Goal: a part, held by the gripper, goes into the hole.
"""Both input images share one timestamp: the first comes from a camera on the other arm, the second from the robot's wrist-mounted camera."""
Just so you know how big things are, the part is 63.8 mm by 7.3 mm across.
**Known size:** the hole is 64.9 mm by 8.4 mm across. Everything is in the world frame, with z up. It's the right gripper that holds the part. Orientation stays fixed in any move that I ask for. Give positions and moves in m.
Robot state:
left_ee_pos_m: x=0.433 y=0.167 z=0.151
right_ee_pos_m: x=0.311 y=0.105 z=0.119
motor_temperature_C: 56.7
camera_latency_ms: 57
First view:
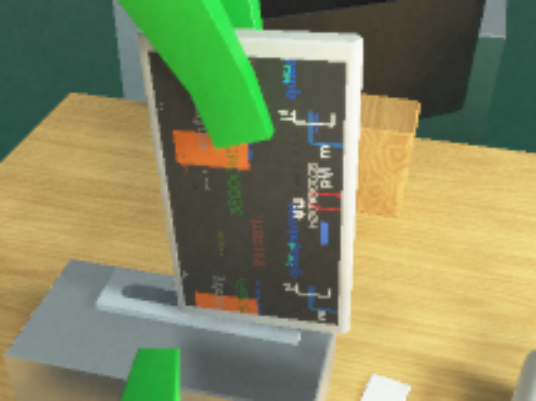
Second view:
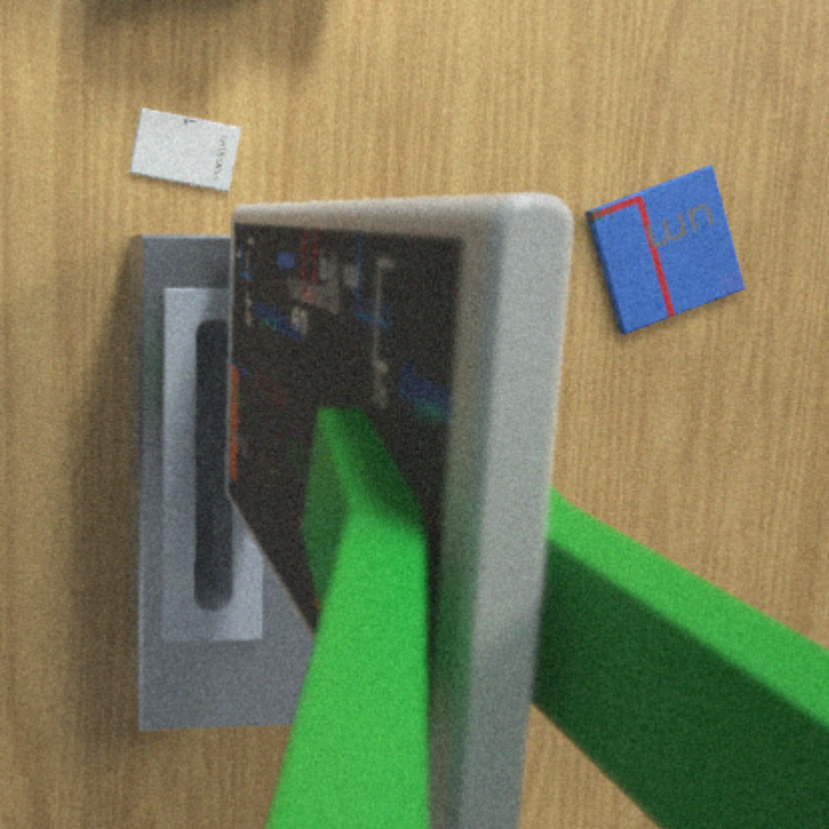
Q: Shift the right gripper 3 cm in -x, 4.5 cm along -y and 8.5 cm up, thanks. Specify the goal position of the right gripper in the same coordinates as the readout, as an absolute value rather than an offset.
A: x=0.281 y=0.060 z=0.204
